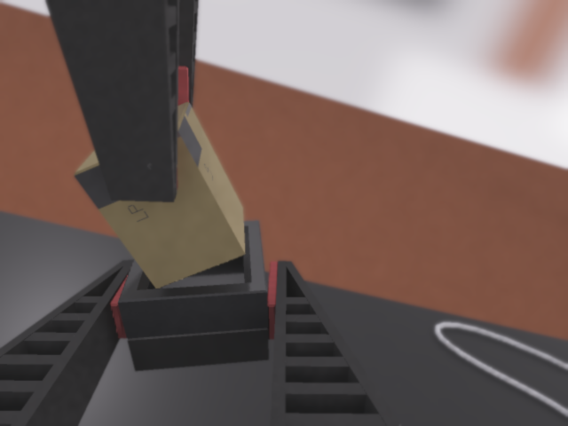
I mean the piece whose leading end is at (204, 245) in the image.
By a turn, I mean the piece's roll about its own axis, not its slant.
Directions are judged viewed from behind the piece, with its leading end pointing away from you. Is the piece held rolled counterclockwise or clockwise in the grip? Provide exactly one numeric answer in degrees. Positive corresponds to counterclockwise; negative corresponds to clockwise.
0.0
